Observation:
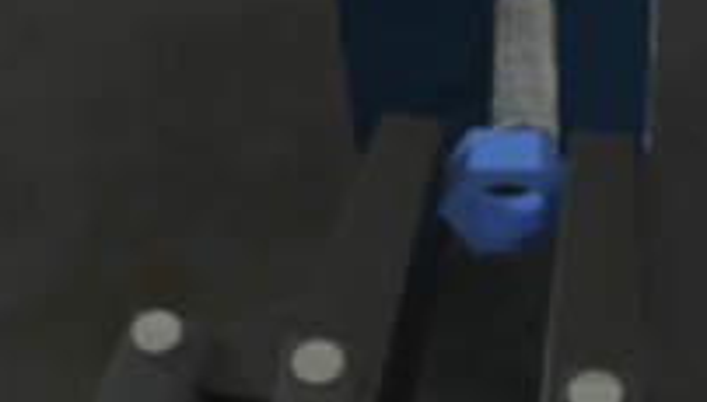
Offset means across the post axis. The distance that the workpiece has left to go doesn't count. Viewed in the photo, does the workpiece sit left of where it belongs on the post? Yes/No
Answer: Yes

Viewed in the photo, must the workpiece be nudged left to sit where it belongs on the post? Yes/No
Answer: No

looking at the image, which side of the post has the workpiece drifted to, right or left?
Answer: left

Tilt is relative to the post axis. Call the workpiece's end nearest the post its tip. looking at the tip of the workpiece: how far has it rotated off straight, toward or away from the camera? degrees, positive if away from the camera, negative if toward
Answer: +5°

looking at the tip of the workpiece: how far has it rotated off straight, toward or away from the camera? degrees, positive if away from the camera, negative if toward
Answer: +5°

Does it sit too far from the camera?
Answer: No.
